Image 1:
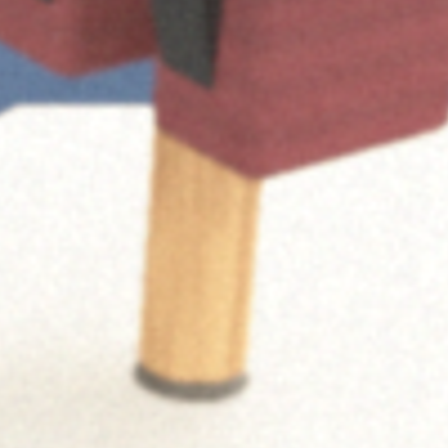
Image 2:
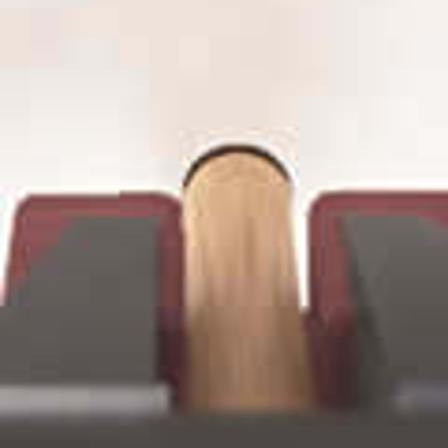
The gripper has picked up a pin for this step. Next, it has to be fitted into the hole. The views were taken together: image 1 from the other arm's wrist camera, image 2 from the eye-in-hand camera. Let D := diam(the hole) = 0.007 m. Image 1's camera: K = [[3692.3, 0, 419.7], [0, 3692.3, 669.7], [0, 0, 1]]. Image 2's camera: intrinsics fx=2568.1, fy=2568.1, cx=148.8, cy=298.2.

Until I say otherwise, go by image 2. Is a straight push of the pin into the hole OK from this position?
Yes. It's lined up and straight, so guide it straight in.
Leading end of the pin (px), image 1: [192, 355]
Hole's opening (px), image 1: [191, 375]
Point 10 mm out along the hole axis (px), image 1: [203, 220]
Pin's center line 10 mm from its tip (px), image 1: [204, 199]
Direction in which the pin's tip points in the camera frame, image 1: [-0.10, 0.85, 0.52]
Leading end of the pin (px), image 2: [237, 203]
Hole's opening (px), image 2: [237, 196]
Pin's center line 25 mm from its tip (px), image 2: [249, 381]
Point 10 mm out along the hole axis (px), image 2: [241, 259]
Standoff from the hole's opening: 1.3 mm
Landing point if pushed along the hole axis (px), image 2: [237, 196]
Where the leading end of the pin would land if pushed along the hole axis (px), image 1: [191, 375]
